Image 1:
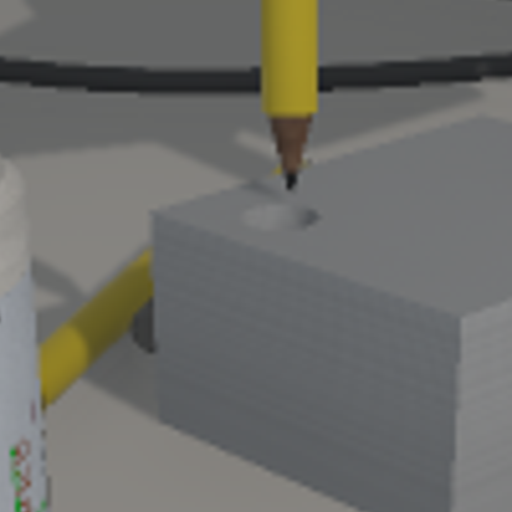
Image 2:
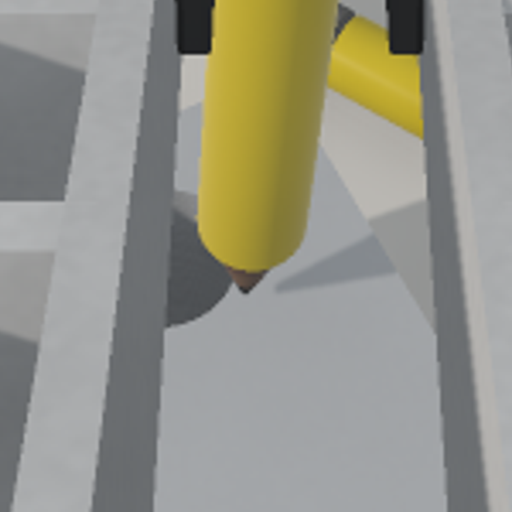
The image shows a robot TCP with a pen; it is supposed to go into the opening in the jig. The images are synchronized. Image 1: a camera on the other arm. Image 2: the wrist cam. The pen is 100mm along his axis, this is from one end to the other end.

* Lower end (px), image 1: (291, 190)
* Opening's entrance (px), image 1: (278, 217)
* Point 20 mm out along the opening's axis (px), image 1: (278, 73)
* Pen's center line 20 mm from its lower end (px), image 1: (289, 45)
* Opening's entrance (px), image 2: (164, 256)
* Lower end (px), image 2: (245, 289)
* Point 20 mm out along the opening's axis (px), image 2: (151, 124)
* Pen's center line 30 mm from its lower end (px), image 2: (265, 82)
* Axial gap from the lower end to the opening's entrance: 1.7 mm
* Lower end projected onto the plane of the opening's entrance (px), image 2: (245, 299)
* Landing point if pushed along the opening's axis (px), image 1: (291, 202)
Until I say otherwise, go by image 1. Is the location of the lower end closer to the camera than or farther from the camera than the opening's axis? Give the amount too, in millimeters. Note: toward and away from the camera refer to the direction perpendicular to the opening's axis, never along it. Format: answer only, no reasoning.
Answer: Farther, 7.2 mm
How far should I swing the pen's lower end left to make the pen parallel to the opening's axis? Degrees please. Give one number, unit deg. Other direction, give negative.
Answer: 1
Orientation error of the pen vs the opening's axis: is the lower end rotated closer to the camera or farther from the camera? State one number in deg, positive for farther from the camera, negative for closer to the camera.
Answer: -4
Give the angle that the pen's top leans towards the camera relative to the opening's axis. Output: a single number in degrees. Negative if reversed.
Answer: -4
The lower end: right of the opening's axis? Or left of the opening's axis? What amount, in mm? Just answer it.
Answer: Right, 1.8 mm
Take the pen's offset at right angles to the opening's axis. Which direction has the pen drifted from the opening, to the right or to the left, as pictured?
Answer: It has drifted to the right.
